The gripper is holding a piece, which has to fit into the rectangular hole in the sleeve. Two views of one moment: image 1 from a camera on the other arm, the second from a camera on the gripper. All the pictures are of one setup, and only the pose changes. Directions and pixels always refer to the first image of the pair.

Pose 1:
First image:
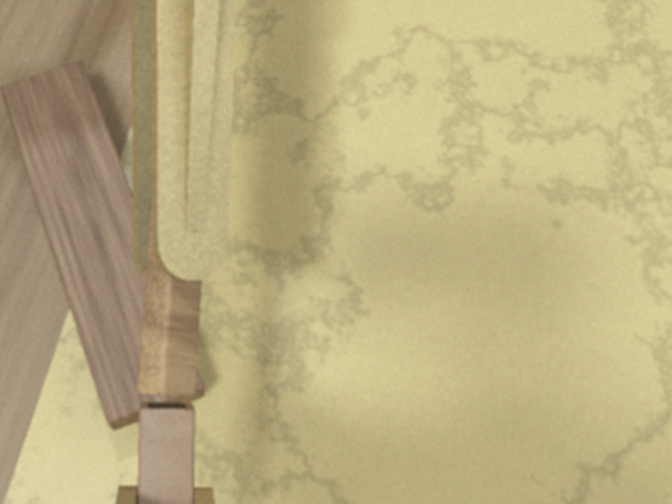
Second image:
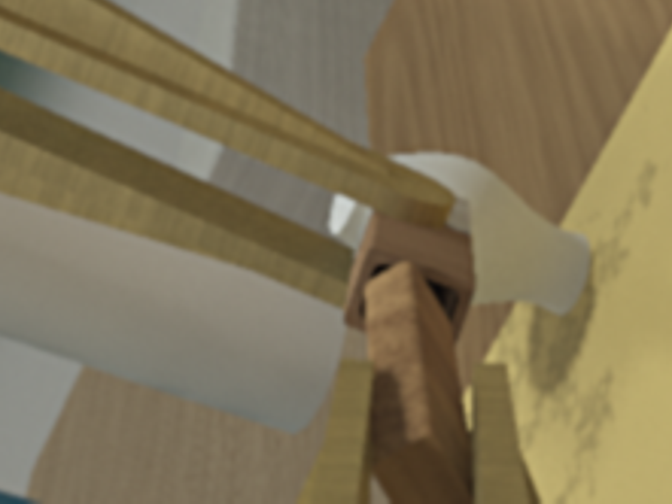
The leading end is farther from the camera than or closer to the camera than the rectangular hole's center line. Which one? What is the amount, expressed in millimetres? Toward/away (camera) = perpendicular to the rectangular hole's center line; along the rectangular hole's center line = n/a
0.1 mm closer
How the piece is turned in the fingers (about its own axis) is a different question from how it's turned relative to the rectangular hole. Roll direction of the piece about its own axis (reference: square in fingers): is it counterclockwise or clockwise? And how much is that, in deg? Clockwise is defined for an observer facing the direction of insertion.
32 deg counterclockwise
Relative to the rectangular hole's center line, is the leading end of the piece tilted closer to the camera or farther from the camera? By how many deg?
5 deg closer
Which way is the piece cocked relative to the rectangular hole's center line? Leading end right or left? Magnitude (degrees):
3 deg left
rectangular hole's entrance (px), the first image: (166, 405)
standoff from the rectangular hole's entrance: 1.7 mm

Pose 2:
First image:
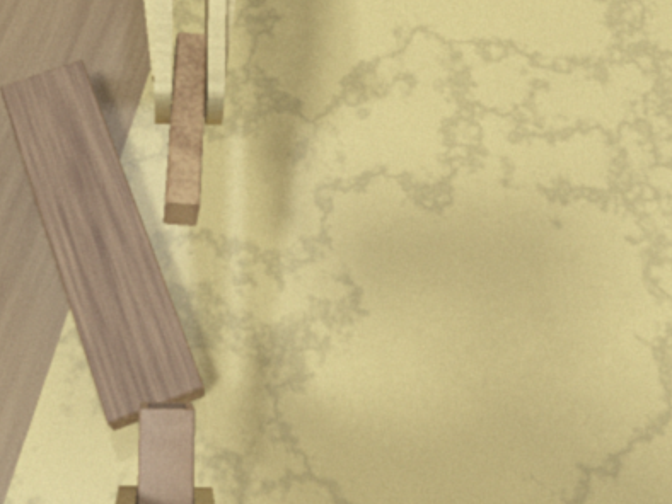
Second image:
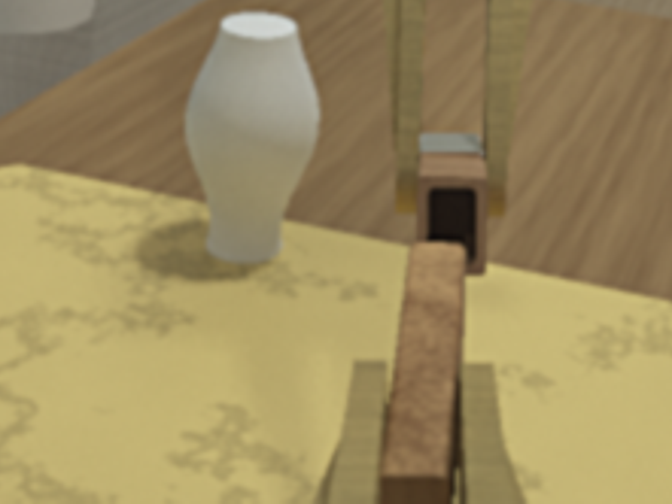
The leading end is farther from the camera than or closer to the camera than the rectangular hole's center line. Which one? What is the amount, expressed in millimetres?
1.4 mm closer
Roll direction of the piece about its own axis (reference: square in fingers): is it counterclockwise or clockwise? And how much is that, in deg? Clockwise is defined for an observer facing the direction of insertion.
2 deg counterclockwise
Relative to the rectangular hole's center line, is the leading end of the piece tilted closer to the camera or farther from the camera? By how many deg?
17 deg closer
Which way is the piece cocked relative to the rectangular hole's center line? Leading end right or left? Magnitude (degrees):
2 deg left
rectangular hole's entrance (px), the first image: (166, 405)
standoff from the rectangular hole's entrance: 31.0 mm

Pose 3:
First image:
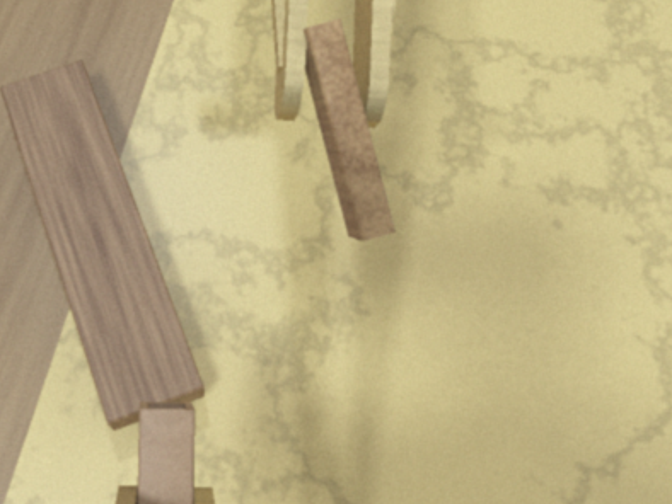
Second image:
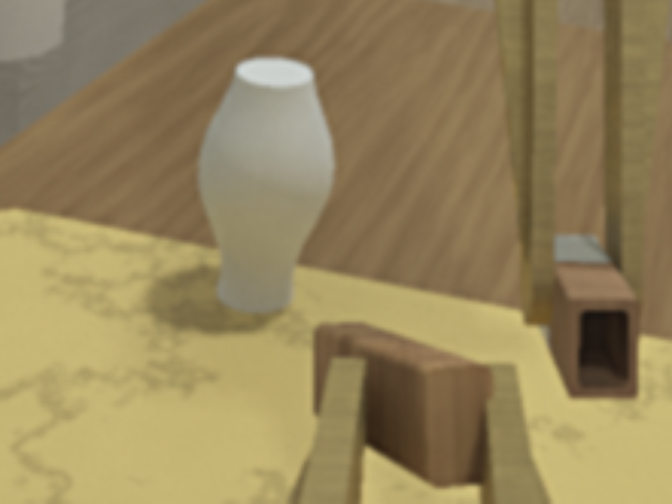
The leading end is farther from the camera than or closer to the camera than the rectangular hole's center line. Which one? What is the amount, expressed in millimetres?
2.5 mm closer
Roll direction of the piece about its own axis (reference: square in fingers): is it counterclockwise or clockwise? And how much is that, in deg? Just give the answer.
3 deg counterclockwise
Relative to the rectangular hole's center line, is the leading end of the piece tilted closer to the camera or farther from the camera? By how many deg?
14 deg farther
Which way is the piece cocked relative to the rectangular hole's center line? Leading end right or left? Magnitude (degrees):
14 deg right
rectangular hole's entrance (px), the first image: (166, 405)
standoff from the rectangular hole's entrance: 27.8 mm

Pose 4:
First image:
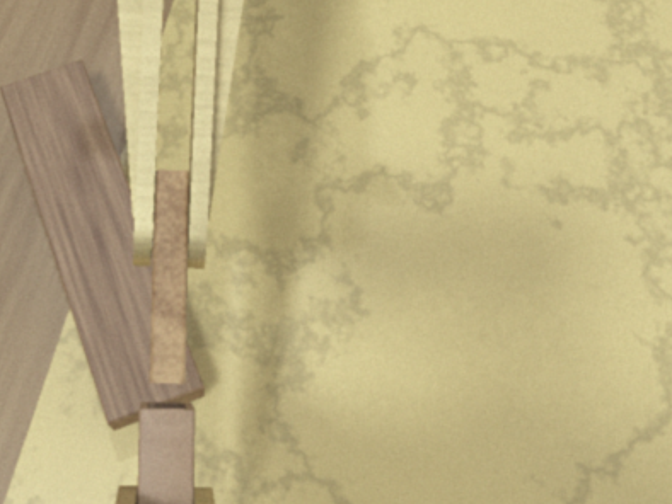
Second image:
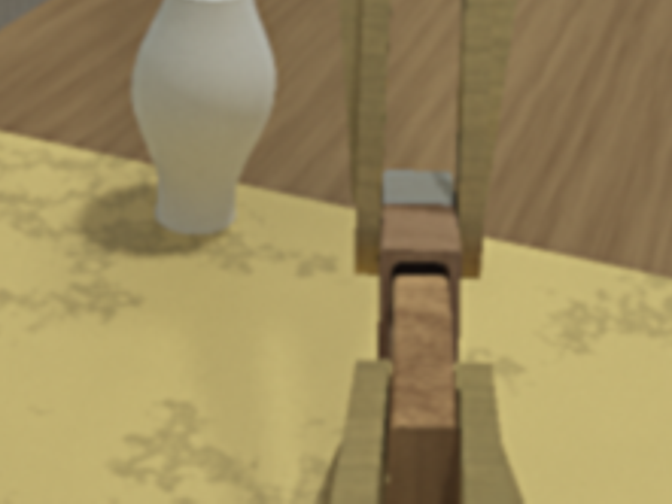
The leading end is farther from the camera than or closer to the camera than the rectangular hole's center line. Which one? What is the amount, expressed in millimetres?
0.0 mm
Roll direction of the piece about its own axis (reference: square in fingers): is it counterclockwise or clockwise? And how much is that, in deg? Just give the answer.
0 deg
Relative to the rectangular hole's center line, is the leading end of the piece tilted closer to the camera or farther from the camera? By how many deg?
0 deg
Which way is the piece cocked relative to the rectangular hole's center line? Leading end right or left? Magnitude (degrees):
0 deg
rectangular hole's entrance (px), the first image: (166, 405)
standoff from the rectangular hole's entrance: 3.8 mm

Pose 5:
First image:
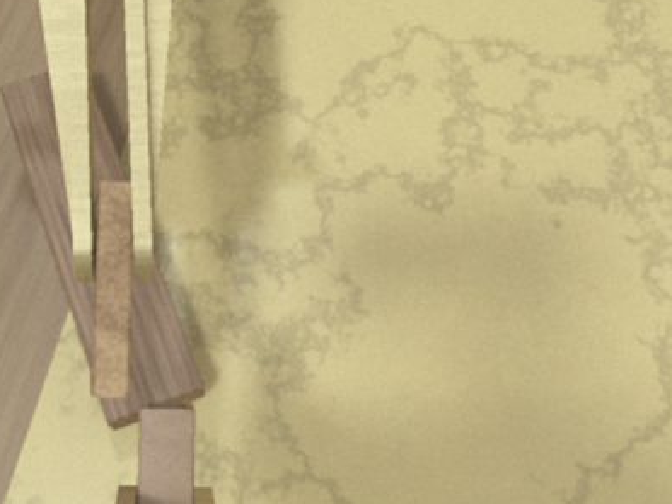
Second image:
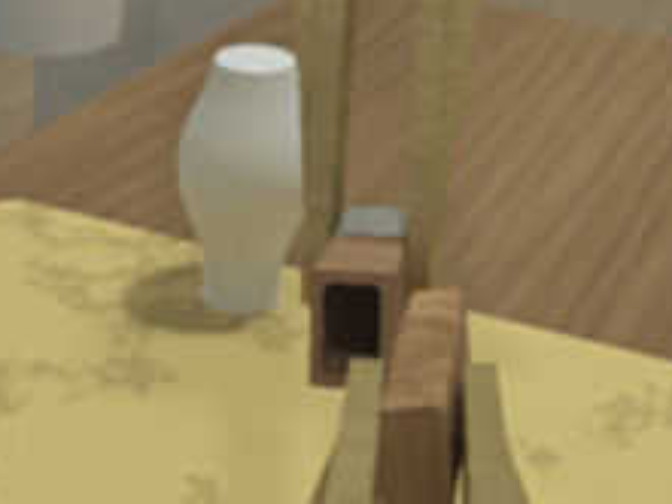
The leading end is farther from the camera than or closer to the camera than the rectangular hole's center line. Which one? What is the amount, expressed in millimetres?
0.2 mm closer
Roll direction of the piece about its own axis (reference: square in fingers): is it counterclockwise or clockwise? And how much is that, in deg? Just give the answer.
7 deg counterclockwise
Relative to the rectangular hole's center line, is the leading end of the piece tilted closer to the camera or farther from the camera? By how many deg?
0 deg
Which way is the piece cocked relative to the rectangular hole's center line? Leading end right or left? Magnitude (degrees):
0 deg
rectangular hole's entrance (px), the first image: (166, 405)
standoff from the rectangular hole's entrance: 1.6 mm

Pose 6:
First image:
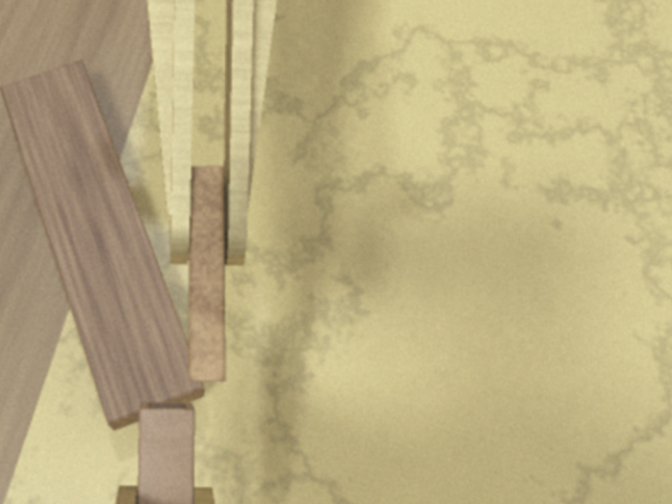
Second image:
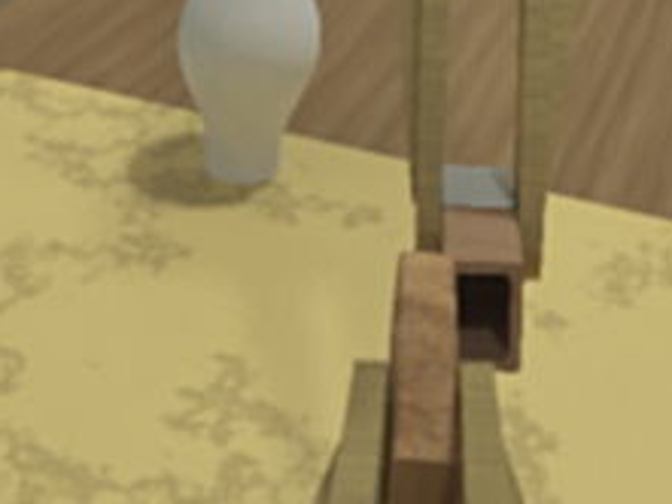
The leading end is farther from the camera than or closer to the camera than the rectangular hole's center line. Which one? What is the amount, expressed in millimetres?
3.9 mm closer
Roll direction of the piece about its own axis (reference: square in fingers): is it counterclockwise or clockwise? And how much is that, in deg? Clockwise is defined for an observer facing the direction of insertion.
5 deg clockwise
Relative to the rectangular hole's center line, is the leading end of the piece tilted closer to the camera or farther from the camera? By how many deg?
5 deg closer
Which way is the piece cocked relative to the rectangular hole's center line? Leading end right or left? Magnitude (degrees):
1 deg right
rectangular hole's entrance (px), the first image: (166, 405)
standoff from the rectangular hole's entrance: 4.3 mm
